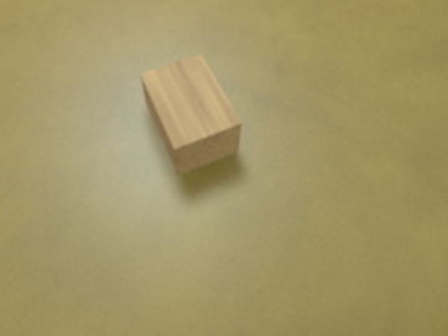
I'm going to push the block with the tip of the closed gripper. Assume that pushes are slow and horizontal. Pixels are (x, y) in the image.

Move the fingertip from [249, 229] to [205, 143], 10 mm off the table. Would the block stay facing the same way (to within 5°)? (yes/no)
yes

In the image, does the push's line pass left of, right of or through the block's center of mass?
Through it

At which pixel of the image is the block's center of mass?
[189, 112]

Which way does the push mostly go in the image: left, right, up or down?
up
